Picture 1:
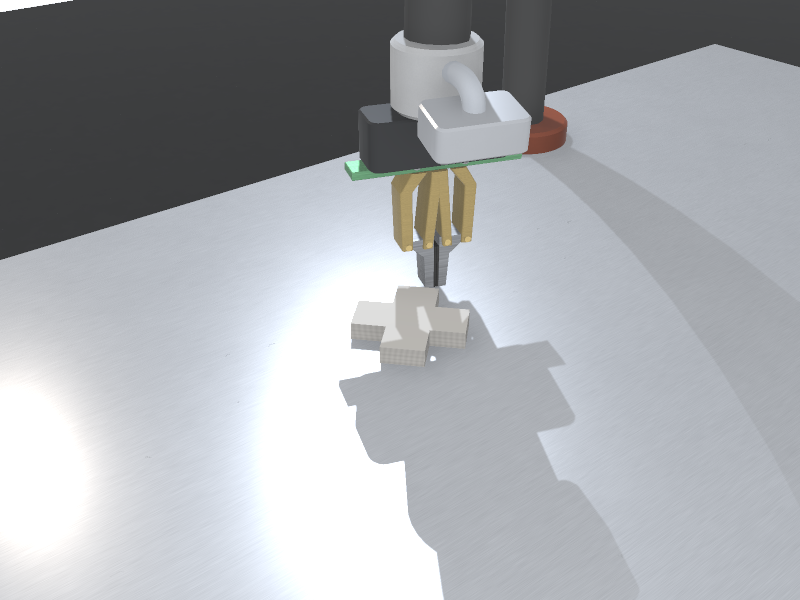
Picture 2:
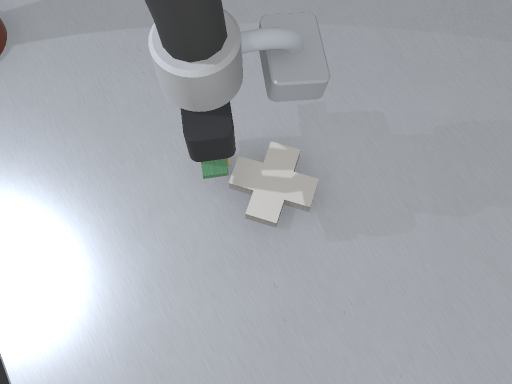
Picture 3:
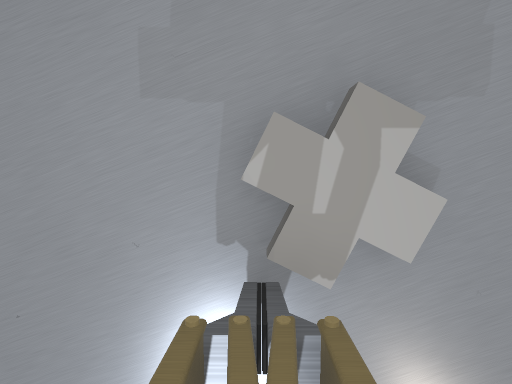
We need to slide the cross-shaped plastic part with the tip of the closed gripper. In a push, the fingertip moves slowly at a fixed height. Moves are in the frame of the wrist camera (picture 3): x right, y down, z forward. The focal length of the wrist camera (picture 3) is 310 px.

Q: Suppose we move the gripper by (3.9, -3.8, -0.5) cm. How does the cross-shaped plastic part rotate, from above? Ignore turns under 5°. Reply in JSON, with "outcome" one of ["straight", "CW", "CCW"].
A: {"outcome": "CCW"}

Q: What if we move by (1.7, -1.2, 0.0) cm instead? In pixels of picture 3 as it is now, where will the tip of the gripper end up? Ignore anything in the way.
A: (301, 273)
